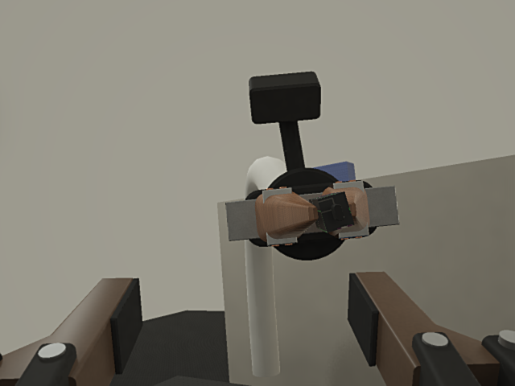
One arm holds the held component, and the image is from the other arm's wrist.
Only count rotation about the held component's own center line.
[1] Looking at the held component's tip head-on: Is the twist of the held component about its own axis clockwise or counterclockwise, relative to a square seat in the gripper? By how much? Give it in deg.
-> Counterclockwise, 11°

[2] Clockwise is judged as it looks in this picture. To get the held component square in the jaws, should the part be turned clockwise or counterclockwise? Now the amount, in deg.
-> Clockwise, 11°

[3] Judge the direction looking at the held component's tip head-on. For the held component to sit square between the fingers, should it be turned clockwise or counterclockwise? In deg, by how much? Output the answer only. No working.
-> Clockwise, 11°
